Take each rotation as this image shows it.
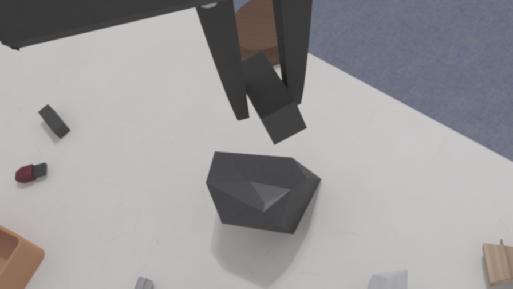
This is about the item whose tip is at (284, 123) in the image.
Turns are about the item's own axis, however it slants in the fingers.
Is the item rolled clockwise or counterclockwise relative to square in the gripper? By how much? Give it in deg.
Counterclockwise, 15°
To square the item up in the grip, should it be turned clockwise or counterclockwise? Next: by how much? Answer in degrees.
Clockwise, 15°
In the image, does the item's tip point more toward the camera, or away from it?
Toward
